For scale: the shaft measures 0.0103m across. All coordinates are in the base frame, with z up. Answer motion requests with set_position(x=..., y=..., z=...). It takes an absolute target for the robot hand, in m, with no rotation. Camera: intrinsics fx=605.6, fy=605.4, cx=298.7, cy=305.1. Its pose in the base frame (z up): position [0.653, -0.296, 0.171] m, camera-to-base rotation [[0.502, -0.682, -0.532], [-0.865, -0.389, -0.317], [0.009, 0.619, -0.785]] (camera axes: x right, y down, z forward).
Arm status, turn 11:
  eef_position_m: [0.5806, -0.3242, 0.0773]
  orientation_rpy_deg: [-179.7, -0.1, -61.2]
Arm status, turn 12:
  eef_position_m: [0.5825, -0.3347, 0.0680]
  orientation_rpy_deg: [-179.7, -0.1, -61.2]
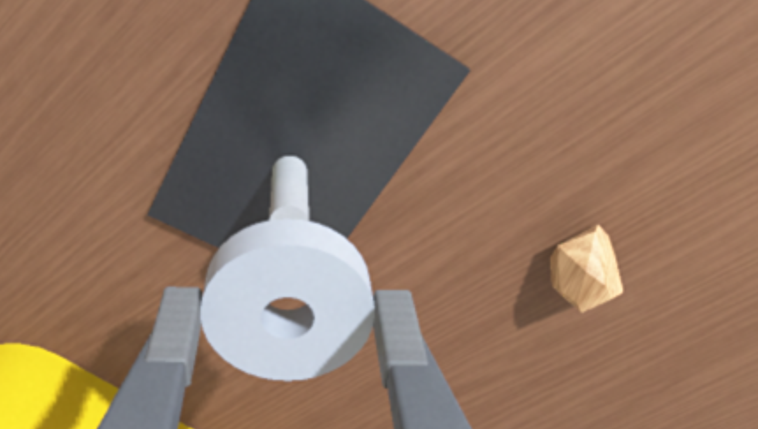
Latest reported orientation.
[-179.7, -0.1, -61.2]

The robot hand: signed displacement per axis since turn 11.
[0.0019, -0.0105, -0.0093]

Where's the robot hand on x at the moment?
0.5825 m
